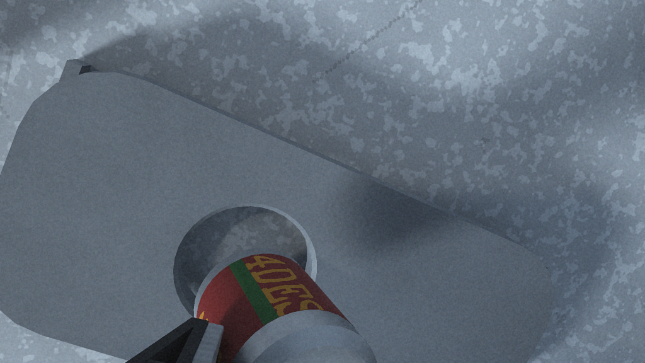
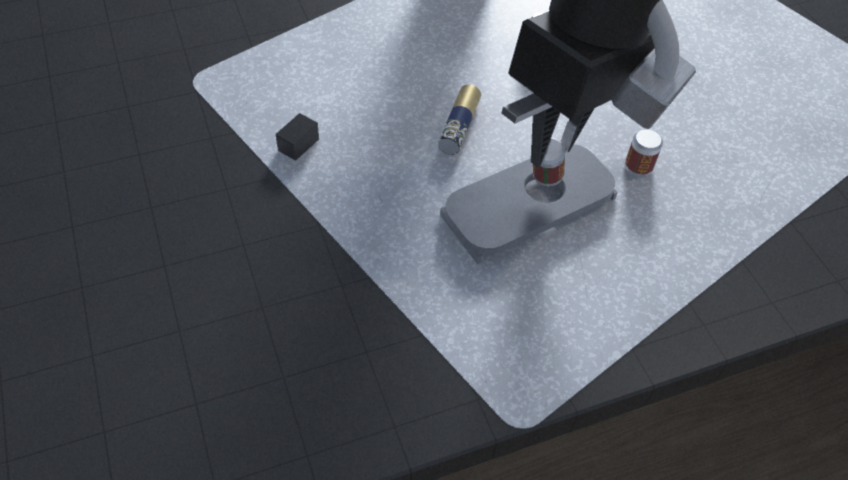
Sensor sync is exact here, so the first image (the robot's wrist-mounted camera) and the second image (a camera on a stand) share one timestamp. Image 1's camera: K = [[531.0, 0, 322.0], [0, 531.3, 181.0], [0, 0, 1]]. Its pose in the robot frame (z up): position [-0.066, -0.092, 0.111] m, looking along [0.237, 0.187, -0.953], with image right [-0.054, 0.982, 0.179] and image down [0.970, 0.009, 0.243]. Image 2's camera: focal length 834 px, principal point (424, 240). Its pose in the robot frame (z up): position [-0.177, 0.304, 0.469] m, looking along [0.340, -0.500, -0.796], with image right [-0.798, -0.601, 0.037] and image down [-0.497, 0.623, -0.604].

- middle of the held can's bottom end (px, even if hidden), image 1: (250, 298)
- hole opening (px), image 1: (246, 271)
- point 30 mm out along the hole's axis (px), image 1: (254, 343)
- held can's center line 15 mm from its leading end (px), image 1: (274, 338)
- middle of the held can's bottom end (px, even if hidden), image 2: (548, 174)
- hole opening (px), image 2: (544, 186)
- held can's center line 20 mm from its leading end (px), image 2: (548, 159)
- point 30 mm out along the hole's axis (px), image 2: (551, 159)
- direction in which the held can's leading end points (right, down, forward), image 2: [0.12, 0.46, 0.88]
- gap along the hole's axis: 14.4 mm
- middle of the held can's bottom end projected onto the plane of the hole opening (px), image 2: (545, 187)
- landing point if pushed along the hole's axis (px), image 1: (247, 268)
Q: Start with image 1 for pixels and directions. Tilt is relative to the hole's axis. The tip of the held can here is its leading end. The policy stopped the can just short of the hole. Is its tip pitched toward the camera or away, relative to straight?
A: Its tip is pitched toward the camera.
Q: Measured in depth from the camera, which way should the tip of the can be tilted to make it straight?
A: Away from the camera
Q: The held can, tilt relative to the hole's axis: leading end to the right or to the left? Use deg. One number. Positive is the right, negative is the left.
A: -13
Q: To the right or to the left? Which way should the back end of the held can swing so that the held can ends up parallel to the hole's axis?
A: left
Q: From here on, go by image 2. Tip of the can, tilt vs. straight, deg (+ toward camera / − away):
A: -11°
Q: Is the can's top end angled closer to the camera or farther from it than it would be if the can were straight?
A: It's angled closer to the camera.
